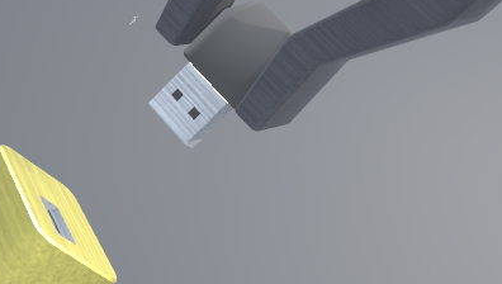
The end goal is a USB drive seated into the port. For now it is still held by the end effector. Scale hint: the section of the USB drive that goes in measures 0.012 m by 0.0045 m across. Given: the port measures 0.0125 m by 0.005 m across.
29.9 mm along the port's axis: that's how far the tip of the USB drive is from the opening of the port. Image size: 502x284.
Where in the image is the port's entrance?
(57, 219)
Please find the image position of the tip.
(169, 126)
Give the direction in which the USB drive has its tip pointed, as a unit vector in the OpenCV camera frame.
[-0.70, 0.70, 0.13]
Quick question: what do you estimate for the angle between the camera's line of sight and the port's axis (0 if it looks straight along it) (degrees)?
75°
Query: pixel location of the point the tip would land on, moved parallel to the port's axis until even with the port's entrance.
(65, 230)
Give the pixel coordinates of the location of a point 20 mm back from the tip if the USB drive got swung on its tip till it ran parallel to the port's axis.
(240, 54)
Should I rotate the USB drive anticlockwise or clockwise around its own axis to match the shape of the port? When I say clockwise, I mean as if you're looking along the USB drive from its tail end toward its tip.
Clockwise
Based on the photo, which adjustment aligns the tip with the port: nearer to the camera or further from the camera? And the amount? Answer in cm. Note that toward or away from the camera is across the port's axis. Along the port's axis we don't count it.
Further, 0.10 cm
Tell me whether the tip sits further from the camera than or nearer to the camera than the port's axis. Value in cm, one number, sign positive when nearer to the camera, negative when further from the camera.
0.10
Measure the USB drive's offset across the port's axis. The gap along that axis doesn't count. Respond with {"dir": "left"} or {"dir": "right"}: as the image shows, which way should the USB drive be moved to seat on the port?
{"dir": "left"}
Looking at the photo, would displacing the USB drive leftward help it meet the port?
Yes
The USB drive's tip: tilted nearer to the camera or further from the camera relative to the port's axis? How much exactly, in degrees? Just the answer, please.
0°
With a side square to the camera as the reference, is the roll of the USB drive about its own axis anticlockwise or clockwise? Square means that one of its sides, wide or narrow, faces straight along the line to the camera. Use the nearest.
Clockwise
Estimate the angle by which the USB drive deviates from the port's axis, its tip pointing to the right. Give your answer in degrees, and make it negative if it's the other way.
-1
